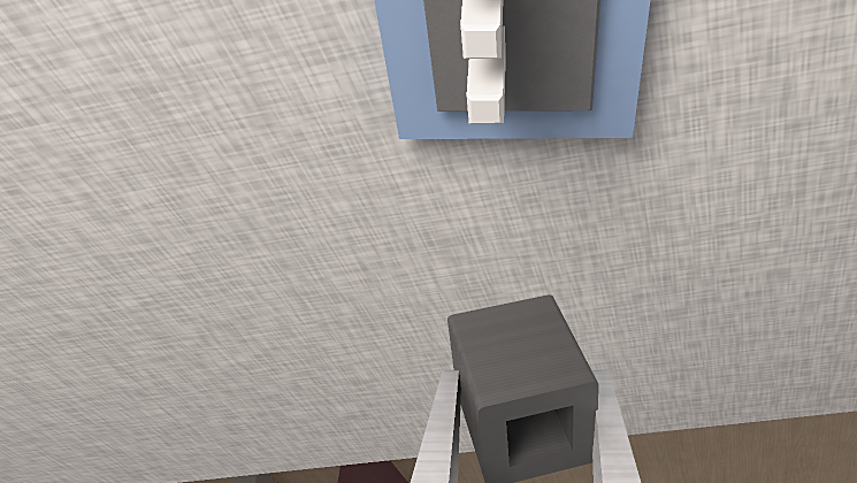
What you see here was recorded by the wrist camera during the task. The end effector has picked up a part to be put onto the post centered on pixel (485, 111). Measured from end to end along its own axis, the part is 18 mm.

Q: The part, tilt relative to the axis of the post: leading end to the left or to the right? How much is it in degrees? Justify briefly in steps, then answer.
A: Leading end at (503, 344)
10 mm back along its center line: (522, 391)
If it were straight, that would be at (502, 405)
The difference has a component of 19.4 px to the right
At about 7.4 px/mm, that's 19.4 / 7.4 = 2.6 mm
Its back end leans asin(2.6 / 10) = 15° that way, so its leading end points to the left
Answer: 15° left

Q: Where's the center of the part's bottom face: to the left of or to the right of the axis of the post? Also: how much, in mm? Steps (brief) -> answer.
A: Leading end at (503, 344), post at (485, 111)
Gap along the axis ≈ 79.3 mm
Pushed straight on, it lands at (509, 24)
Its miss has a component of 21.3 px to the right
Scale that way ≈ 4.63 px/mm
Offset = 21.3 / 4.63 = 4.6 mm
Answer: 4.6 mm right

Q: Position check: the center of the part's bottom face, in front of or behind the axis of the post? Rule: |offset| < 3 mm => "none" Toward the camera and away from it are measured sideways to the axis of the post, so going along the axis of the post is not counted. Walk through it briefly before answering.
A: Leading end at (503, 344), post at (485, 111)
Gap along the axis ≈ 79.3 mm
Pushed straight on, it lands at (509, 24)
Its miss has a component of 88.4 px toward the viewer
Scale that way ≈ 3.91 px/mm
Offset = 88.4 / 3.91 = 22.6 mm
Answer: in front

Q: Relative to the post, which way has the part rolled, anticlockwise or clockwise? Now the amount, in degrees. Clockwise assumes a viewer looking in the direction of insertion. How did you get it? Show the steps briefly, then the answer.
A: Across its leading end, its midline runs from (451, 355) to (553, 333)
Matched to the post, that would run from (451, 356) to (553, 333)
So it's rolled about 1° clockwise
Answer: 1° clockwise

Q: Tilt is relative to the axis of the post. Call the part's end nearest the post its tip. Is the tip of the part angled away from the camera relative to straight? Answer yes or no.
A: yes

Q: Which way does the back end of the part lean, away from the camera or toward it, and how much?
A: Toward the camera, 16 degrees.
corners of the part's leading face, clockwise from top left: (446, 314), (552, 292), (554, 371), (456, 393)
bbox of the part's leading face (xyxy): [446, 292, 554, 393]
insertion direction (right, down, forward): [0.00, -0.80, 0.60]
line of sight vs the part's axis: 43°
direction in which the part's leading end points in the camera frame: [-0.28, -0.60, 0.75]
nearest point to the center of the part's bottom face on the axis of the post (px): (470, 419)
